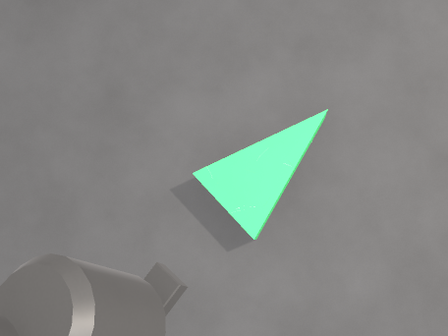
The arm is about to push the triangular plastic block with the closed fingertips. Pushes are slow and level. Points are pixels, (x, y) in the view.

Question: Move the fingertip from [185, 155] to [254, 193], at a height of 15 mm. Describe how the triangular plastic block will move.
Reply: It slides, and turns counterclockwise by about 35° (seen from above).
